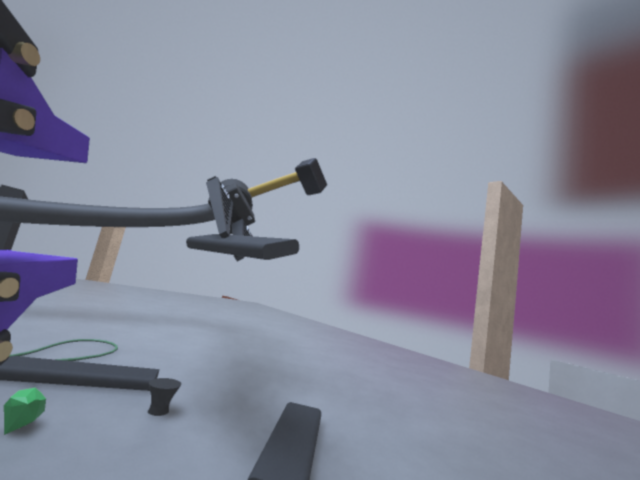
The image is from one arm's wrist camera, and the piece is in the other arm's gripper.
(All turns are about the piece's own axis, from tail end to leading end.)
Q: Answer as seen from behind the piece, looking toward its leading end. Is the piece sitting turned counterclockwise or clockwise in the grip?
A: Counterclockwise
